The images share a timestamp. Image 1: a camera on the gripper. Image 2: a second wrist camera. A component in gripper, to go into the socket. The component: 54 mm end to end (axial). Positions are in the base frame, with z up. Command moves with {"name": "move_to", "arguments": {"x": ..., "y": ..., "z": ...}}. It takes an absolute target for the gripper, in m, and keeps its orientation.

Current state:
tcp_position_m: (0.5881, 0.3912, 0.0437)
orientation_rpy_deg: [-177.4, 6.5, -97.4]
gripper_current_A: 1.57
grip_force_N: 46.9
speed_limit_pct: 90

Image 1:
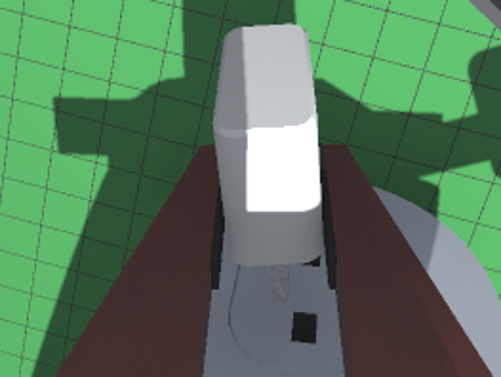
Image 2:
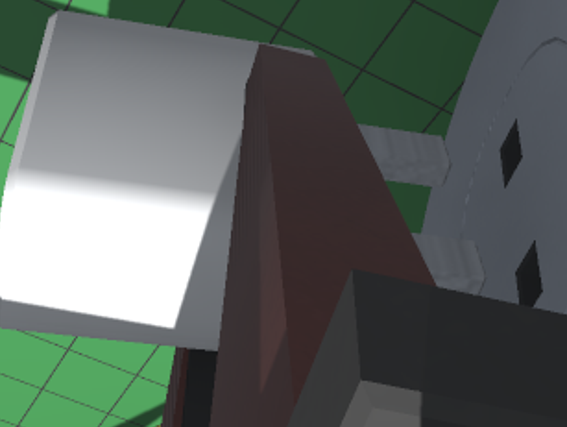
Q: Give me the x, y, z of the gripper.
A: (0.5881, 0.3912, 0.0437)
